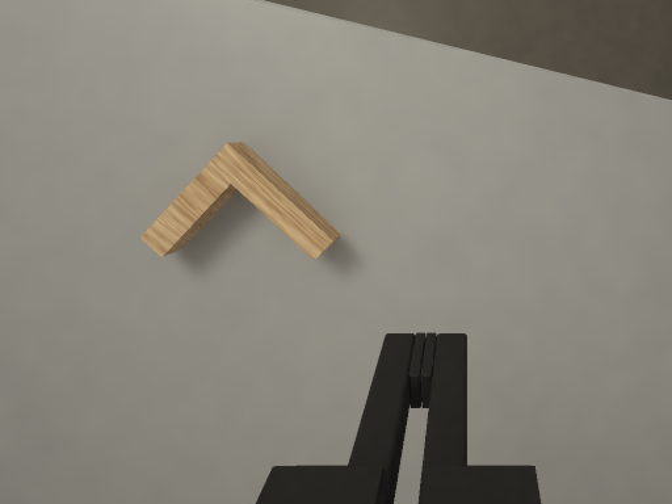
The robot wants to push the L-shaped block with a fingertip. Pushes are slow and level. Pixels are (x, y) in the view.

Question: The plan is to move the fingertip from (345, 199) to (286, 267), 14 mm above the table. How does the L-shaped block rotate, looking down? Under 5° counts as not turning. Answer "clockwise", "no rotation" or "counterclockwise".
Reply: clockwise
